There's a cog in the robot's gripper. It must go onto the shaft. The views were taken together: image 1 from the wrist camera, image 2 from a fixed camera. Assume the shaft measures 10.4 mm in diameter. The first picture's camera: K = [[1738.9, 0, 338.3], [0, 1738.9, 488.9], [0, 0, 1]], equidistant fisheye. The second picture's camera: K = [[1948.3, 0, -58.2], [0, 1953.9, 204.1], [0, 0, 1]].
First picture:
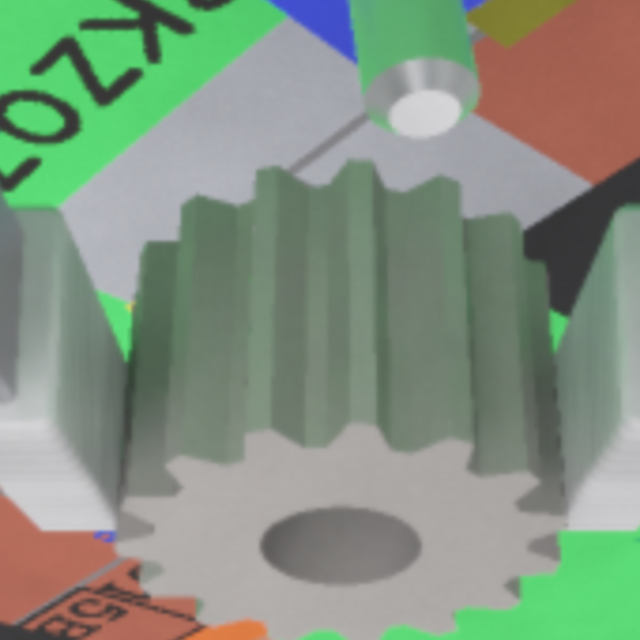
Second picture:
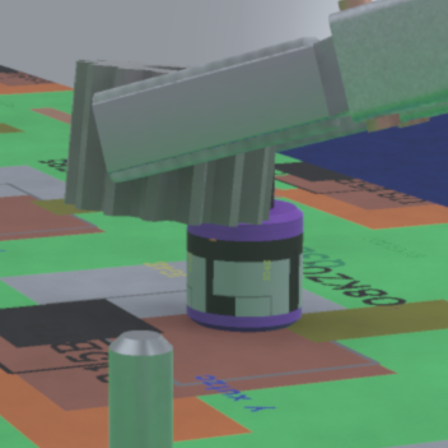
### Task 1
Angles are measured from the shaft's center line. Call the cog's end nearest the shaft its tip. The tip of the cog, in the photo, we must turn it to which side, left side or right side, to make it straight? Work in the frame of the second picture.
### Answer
right
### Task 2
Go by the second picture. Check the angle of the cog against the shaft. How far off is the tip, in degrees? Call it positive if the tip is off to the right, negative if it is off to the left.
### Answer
-5°
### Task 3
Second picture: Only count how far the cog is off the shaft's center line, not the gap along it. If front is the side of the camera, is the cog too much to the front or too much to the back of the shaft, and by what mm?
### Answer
Too much to the back, 8.5 mm.
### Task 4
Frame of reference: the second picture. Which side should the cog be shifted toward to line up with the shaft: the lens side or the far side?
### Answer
the lens side
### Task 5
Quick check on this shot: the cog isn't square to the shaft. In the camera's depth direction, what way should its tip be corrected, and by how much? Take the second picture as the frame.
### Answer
Away from the camera, 4°
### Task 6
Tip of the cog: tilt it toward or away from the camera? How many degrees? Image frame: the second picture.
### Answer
Away, 4°
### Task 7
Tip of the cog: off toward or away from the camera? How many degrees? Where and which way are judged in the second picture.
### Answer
Toward, 4°
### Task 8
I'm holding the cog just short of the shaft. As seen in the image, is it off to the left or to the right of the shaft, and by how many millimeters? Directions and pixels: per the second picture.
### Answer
To the right, 4.0 mm
